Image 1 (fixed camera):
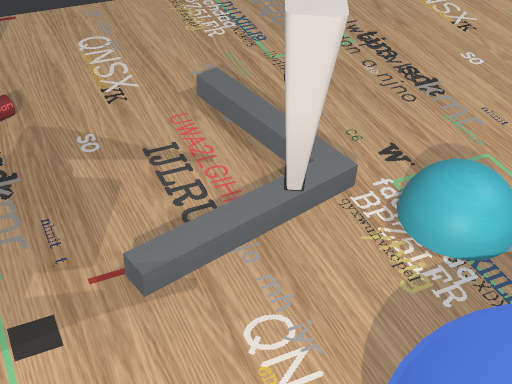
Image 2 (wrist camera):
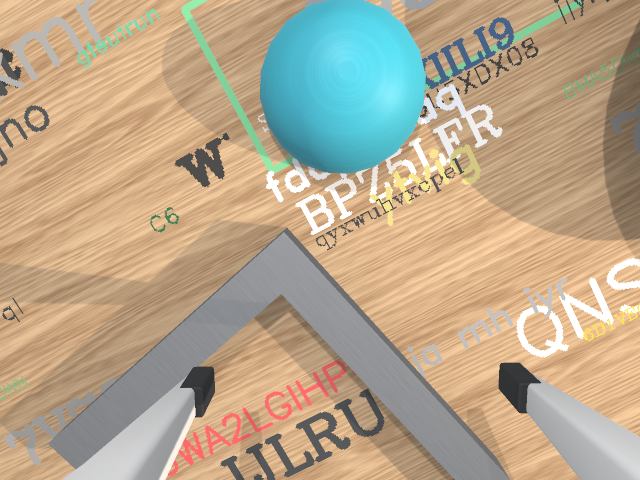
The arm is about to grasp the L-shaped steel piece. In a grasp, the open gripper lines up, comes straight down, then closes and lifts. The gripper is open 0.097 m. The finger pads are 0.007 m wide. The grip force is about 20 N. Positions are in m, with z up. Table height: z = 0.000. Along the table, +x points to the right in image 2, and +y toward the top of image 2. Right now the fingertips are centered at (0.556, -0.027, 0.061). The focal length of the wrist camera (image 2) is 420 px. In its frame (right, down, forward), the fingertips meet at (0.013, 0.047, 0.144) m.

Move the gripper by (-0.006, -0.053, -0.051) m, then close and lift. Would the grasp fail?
Yes
